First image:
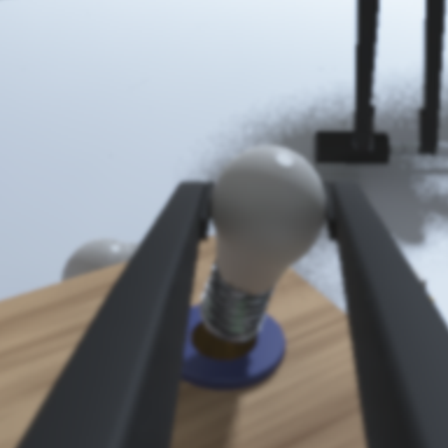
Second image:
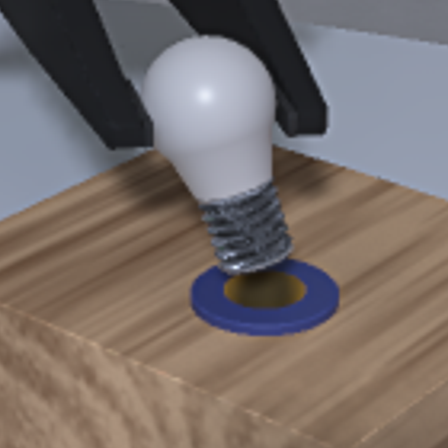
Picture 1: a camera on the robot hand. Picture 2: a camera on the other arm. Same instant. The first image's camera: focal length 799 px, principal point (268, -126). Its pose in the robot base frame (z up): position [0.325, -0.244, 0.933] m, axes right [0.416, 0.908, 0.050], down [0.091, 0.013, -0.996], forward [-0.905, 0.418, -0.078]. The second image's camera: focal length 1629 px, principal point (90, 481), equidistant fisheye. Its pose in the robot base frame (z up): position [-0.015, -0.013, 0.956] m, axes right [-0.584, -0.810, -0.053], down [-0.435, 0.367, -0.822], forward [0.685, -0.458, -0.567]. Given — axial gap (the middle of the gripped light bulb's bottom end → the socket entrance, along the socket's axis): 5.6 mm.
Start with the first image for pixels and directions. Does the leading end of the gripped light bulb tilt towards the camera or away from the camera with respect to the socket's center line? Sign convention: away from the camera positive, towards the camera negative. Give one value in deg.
13

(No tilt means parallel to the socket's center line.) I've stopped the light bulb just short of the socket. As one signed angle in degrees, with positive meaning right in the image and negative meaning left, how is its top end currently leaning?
13°
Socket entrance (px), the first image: (224, 337)
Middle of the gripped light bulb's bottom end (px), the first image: (230, 315)
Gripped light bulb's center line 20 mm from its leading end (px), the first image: (256, 240)
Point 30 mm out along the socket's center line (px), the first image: (230, 201)
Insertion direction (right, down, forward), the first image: [-0.05, 1.00, 0.08]
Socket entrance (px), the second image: (264, 289)
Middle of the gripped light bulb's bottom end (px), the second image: (257, 259)
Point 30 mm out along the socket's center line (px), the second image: (264, 131)
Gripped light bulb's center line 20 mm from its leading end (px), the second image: (223, 152)
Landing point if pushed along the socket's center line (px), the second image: (257, 287)
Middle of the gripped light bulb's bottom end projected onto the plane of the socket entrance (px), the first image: (228, 340)
